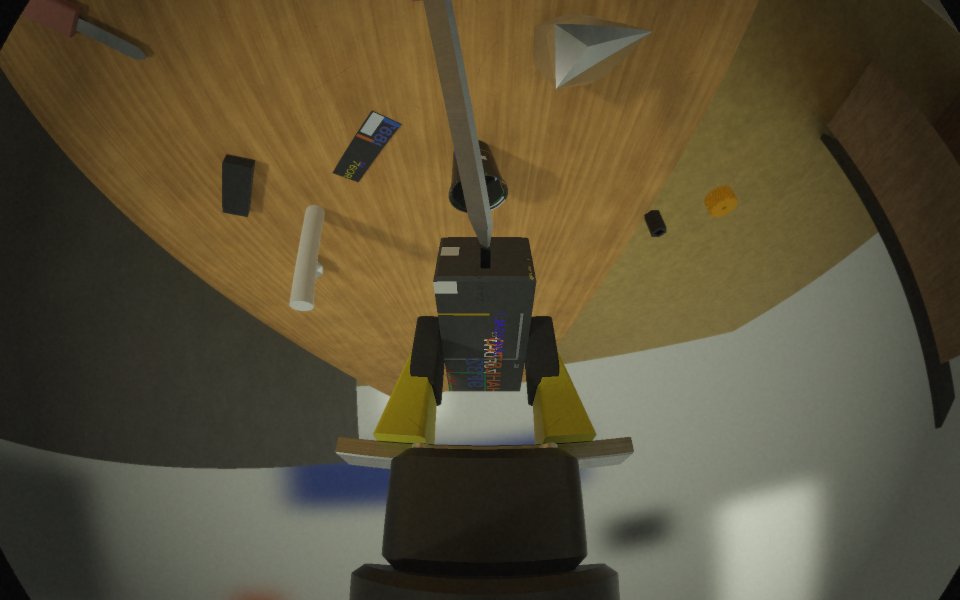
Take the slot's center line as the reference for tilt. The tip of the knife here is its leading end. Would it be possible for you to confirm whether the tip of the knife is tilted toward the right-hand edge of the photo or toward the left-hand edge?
It is tilted toward the right-hand edge.
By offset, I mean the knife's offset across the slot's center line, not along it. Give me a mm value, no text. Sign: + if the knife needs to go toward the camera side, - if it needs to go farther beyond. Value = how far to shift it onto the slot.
-5.1
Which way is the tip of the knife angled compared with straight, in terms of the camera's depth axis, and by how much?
Toward the camera, 5°
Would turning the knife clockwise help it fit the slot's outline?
Yes.
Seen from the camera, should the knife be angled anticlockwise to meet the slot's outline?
No
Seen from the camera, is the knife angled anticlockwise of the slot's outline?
Yes
